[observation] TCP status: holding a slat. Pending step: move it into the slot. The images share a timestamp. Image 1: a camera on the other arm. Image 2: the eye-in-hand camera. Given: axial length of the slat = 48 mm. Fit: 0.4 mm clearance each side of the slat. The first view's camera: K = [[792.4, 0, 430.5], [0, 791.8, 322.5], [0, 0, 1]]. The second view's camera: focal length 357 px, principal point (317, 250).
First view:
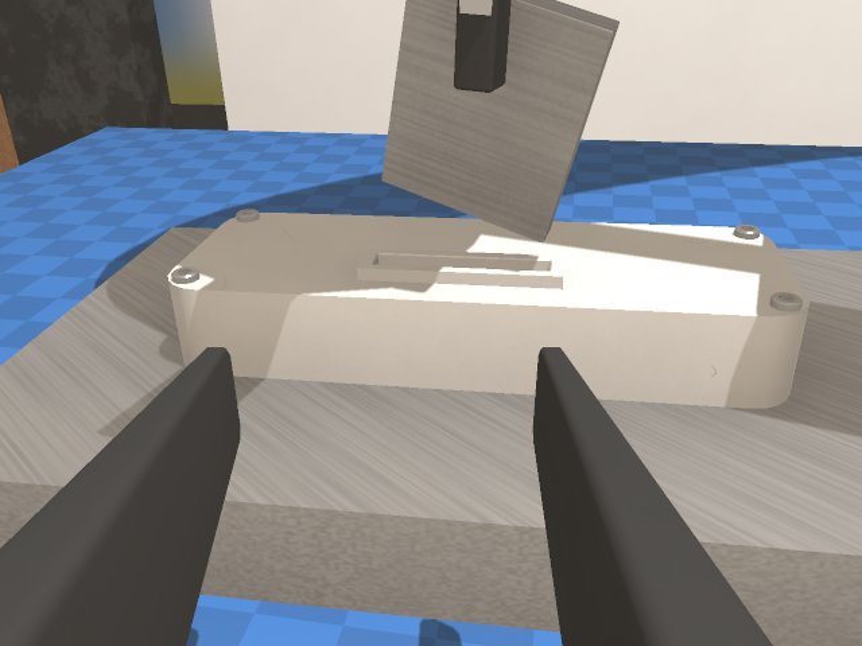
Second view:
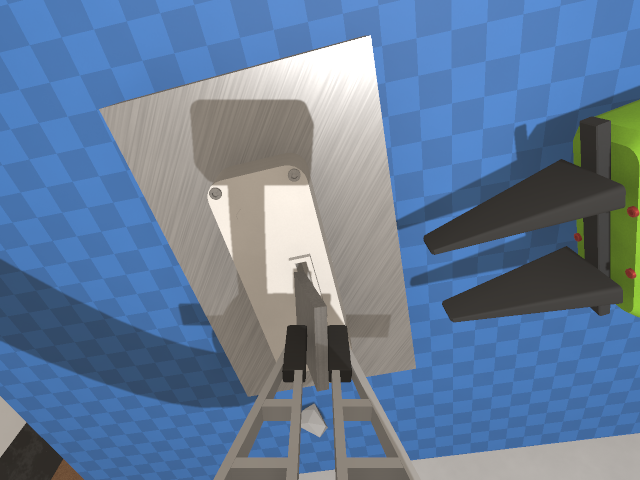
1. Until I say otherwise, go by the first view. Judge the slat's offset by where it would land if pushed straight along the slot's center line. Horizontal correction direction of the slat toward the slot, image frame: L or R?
L
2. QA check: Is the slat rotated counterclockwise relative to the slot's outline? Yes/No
No
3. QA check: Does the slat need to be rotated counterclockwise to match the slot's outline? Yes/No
Yes
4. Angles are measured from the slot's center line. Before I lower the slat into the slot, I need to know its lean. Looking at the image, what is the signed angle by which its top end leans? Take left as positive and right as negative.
-11°
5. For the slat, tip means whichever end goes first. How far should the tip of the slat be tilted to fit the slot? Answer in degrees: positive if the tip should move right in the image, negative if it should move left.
+11°
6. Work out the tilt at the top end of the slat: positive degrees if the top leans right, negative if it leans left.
+11°
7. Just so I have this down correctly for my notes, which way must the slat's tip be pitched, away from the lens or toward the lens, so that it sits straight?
Toward
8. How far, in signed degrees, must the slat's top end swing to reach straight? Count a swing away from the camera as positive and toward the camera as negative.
+18°
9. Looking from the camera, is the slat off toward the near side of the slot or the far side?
Far side
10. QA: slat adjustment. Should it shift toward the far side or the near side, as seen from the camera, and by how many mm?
Near side, 4.7 mm
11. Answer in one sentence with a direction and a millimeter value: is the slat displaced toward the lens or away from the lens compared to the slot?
It is displaced 4.7 mm away from the lens.
